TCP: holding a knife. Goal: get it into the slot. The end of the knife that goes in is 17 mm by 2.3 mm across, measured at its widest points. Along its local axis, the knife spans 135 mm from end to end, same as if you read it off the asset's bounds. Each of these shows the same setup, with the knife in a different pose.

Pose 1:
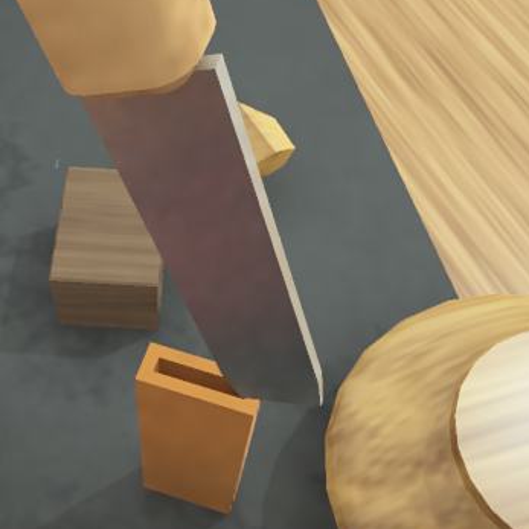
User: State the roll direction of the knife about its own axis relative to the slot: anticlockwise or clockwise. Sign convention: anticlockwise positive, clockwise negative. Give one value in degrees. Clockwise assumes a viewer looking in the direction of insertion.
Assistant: 0.4
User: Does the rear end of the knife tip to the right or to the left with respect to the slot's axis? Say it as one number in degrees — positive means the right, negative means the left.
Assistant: -21.5
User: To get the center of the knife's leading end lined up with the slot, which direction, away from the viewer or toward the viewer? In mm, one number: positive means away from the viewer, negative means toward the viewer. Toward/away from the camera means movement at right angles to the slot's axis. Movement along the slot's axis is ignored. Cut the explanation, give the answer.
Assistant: 4.9
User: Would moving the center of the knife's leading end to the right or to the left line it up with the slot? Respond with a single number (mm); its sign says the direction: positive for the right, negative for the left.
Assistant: -14.9
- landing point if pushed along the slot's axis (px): (275, 416)
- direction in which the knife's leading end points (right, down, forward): [0.33, 0.49, 0.80]

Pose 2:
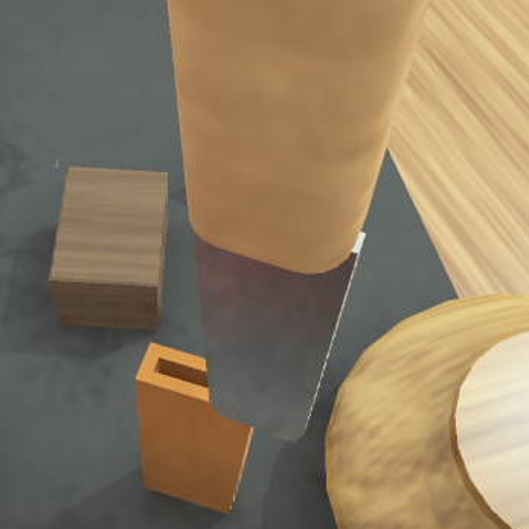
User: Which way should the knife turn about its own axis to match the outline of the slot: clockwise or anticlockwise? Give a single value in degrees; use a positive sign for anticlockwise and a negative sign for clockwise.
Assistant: 3.6
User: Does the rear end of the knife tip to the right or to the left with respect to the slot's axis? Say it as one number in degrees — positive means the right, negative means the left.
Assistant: -3.7
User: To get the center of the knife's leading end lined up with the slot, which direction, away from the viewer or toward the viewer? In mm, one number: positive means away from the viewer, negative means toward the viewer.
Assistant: 8.6
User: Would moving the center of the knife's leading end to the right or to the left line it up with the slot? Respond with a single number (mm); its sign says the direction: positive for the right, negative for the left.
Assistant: -11.6
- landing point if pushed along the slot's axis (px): (256, 429)
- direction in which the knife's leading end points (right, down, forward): [0.06, 0.30, 0.95]
